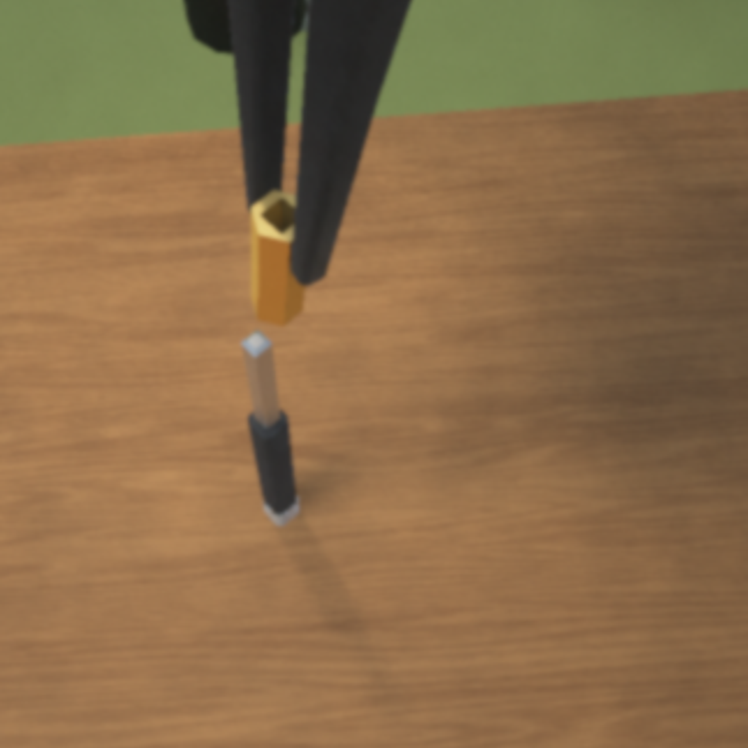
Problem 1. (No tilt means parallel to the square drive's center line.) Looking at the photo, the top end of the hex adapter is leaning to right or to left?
right

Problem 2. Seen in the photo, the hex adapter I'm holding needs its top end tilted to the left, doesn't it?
Yes

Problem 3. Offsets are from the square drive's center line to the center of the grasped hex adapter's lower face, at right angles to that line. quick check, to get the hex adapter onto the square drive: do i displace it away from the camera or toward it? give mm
away from the camera, 7 mm

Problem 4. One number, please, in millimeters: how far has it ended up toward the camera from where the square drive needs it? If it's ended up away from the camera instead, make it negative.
+7 mm

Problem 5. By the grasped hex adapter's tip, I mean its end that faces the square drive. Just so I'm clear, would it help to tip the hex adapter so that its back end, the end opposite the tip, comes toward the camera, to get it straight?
No

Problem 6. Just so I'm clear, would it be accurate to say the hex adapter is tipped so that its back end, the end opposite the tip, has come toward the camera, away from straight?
Yes

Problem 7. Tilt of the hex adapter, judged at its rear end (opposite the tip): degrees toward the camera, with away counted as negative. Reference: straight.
6°

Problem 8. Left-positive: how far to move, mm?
7 mm

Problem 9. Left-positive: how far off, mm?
-7 mm
